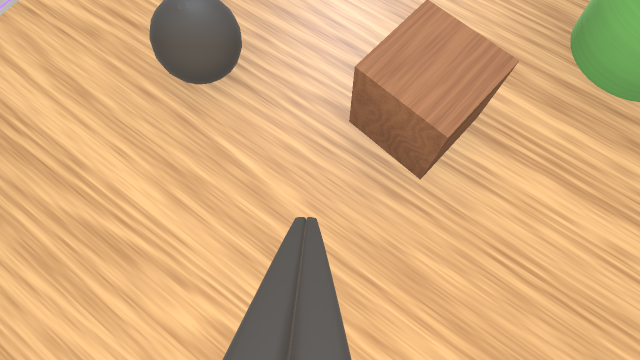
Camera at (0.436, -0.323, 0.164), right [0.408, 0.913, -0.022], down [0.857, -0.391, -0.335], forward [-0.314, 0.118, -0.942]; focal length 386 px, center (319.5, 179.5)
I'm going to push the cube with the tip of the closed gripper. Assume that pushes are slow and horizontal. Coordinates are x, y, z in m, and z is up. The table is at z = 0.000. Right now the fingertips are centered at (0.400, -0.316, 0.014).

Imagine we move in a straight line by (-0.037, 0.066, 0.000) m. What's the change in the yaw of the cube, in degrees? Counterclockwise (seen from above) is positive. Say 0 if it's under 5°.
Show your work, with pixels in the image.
The push goes from (306, 221) to (407, 88).
In the image, it goes mostly up.
The center of mass is at (423, 94). Projected to the push's height, it's at (419, 103).
The push's line passes left of the center of mass.
Pushing up, left of the center of mass, turns it clockwise.
Answer: -21

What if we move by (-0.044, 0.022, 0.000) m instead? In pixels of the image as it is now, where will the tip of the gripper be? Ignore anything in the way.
(311, 112)

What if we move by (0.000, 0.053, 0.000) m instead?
(423, 169)
